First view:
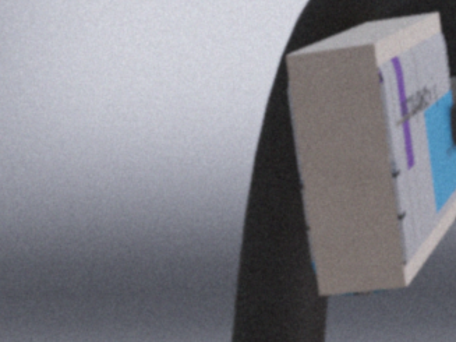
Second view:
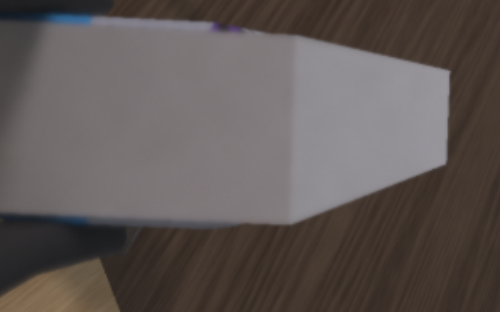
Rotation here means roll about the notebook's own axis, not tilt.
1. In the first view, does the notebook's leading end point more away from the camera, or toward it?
toward
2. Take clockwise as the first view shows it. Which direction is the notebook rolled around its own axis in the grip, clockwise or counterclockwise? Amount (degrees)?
counterclockwise, 4°
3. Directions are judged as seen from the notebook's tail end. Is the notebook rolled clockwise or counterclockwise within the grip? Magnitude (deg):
clockwise, 4°
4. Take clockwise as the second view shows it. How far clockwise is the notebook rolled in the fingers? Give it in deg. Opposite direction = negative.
4
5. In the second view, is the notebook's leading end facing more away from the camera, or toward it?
away
